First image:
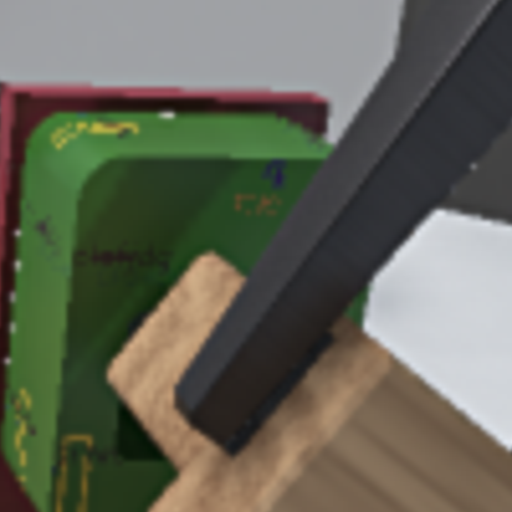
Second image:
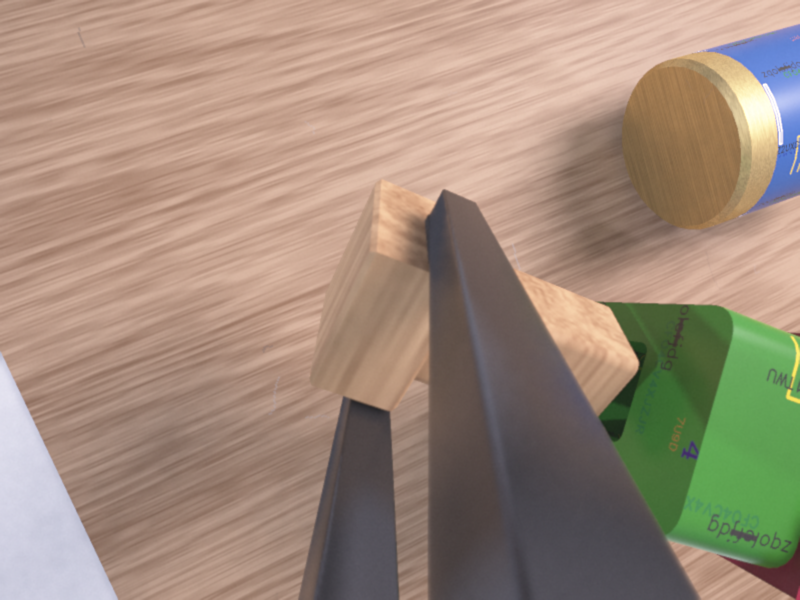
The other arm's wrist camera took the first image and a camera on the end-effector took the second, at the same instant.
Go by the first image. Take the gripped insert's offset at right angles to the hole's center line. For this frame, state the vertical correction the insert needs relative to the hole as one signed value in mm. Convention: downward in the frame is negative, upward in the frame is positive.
-9 mm
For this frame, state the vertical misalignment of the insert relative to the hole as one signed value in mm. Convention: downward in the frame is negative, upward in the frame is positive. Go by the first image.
+9 mm
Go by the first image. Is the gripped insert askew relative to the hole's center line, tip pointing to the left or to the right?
Right
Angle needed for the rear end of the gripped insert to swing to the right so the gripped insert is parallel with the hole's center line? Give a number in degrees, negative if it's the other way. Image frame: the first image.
2
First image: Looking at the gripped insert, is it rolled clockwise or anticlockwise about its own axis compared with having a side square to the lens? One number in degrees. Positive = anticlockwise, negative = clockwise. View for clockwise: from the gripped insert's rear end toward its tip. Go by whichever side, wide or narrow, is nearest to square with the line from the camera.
8
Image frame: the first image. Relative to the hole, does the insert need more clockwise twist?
No.
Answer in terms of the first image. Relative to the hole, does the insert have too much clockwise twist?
Yes.
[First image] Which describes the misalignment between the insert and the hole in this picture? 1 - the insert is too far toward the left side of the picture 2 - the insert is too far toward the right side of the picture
1
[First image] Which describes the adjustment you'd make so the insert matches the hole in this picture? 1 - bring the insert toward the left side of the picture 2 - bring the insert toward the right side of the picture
2
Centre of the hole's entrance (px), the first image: [196, 385]
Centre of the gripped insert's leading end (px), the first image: [211, 357]
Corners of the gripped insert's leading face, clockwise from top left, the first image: [207, 247], [319, 338], [216, 461], [101, 377]
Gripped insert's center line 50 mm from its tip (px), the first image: [343, 494]
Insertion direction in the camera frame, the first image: [-0.26, -0.44, 0.86]
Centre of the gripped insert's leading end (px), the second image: [592, 369]
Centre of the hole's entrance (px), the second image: [604, 385]
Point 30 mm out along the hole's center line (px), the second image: [502, 351]
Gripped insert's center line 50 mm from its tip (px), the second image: [403, 298]
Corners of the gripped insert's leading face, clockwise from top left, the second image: [607, 302], [641, 366], [576, 440], [553, 372]
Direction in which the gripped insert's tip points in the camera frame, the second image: [0.91, 0.34, 0.23]
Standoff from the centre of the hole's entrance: 10 mm
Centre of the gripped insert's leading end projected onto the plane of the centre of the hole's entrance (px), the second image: [626, 381]
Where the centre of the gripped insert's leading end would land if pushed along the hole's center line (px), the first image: [188, 335]
